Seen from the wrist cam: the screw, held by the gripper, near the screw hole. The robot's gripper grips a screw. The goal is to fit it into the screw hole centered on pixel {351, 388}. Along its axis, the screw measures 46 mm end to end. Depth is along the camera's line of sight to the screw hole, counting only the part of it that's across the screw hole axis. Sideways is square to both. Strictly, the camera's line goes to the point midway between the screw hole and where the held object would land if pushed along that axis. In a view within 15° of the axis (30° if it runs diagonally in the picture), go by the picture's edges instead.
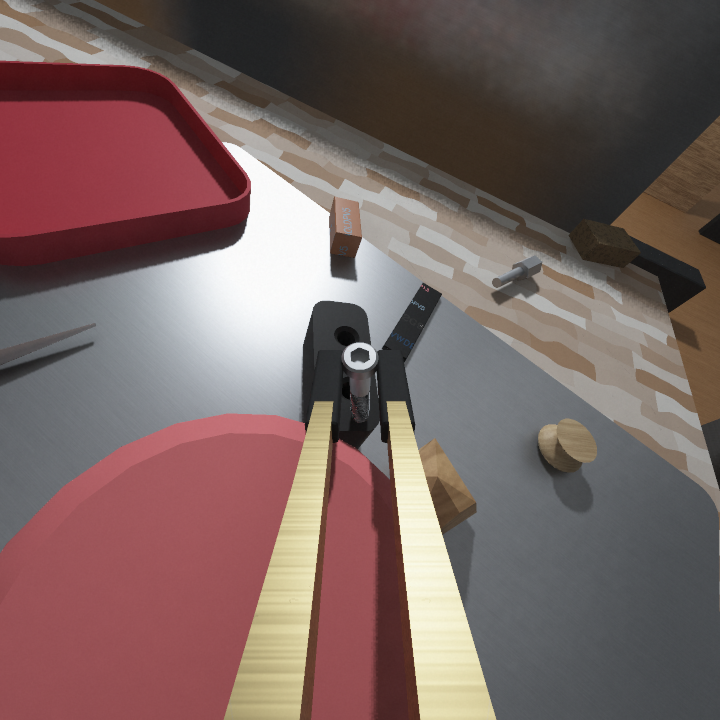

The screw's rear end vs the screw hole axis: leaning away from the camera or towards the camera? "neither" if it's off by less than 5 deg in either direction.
towards
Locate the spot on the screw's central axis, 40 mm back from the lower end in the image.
[360, 366]
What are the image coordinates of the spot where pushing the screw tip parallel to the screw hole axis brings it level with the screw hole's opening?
[359, 415]
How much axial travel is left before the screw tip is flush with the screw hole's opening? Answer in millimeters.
1.2 mm
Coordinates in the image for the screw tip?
[360, 414]
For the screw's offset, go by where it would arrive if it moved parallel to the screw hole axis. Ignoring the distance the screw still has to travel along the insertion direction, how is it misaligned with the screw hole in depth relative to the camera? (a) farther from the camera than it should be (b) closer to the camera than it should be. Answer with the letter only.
b
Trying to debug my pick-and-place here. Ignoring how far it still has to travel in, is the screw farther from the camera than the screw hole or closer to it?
Closer
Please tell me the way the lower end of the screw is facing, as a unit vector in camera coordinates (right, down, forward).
[0.00, 0.55, 0.84]
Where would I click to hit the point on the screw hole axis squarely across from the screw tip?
[352, 387]
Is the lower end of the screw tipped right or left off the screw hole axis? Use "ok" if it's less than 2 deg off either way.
right
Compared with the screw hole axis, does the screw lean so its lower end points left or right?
right
